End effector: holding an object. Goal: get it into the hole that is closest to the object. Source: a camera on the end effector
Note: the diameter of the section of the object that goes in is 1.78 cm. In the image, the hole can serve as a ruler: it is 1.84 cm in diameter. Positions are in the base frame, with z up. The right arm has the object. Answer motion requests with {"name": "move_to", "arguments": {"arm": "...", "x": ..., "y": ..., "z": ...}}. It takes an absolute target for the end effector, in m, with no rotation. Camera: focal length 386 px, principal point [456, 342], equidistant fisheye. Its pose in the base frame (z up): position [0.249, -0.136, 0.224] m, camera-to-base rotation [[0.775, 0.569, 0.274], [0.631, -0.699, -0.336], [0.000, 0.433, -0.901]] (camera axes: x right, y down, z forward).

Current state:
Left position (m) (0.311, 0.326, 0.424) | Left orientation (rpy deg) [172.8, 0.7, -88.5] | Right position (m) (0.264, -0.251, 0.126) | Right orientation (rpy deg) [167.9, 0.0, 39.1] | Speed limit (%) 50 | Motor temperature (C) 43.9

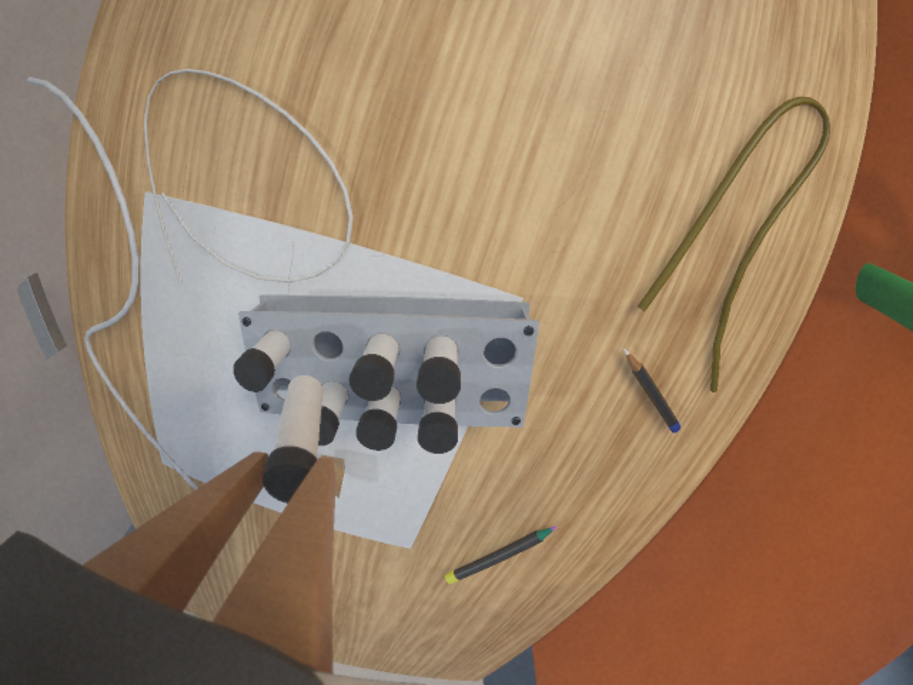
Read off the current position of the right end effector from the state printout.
(0.264, -0.251, 0.126)
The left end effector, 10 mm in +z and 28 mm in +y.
{"name": "move_to", "arguments": {"arm": "left", "x": 0.311, "y": 0.354, "z": 0.434}}
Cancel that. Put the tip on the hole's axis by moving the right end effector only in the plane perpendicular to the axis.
{"name": "move_to", "arguments": {"arm": "right", "x": 0.261, "y": -0.248, "z": 0.126}}
